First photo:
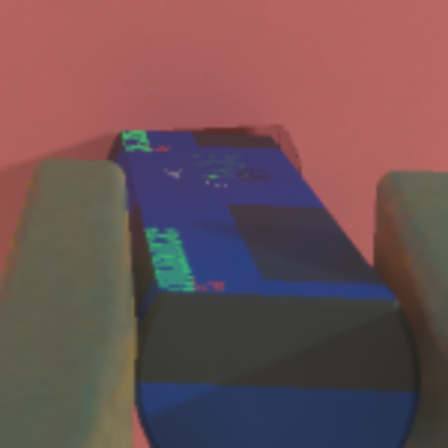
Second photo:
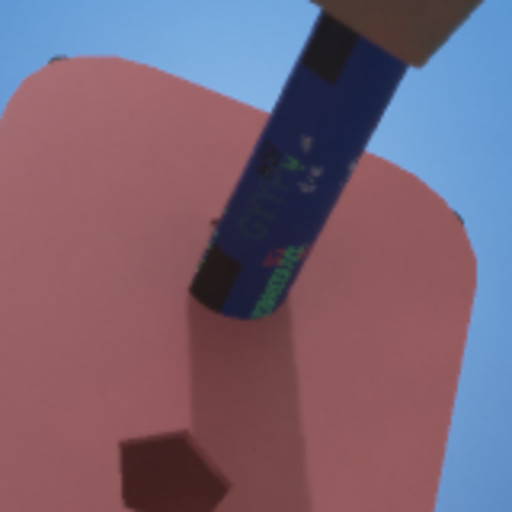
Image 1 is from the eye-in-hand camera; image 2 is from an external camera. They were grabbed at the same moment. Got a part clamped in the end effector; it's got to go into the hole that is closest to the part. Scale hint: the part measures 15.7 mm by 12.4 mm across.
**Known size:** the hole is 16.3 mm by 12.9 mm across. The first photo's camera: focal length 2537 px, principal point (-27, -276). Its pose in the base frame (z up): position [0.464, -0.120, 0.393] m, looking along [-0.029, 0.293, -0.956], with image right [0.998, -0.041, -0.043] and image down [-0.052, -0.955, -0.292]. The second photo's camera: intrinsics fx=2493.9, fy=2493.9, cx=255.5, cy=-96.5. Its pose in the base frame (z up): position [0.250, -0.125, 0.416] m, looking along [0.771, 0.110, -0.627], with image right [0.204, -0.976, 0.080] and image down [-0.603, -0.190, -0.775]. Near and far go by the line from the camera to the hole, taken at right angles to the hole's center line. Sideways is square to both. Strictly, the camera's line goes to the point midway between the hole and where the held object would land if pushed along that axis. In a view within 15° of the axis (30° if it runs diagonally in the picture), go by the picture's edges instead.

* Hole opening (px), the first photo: (208, 183)
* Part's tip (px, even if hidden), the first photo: (193, 183)
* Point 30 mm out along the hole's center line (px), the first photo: (233, 234)
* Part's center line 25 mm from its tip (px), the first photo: (211, 225)
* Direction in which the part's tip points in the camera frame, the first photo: [0.03, 0.05, 1.00]
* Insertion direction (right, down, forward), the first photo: [0.03, 0.05, 1.00]
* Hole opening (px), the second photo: (233, 267)
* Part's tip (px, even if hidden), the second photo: (231, 273)
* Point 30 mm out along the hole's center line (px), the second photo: (307, 120)
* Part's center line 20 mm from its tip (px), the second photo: (280, 177)
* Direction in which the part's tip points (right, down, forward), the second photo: [-0.31, 0.71, 0.63]
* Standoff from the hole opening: 0 mm
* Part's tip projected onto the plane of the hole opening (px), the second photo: (231, 274)
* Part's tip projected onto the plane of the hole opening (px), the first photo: (193, 183)

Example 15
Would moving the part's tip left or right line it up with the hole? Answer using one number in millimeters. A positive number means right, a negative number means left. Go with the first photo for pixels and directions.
1

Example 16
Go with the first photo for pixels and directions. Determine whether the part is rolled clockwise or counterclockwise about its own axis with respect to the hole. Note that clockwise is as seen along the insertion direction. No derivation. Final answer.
Clockwise

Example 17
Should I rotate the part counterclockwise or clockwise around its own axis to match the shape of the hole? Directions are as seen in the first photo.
Counterclockwise

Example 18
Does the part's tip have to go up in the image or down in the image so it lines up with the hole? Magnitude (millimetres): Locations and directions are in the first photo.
0 mm

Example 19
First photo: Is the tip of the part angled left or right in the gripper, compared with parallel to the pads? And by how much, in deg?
0°

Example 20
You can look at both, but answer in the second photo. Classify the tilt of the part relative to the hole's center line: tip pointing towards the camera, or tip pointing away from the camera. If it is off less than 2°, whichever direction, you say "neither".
neither

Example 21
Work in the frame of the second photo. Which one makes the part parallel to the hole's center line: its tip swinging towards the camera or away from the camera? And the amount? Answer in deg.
0°

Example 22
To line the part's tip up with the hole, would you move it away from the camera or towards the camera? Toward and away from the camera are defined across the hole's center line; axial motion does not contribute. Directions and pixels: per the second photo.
Away

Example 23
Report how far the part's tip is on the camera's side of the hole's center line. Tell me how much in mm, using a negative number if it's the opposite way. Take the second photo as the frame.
1
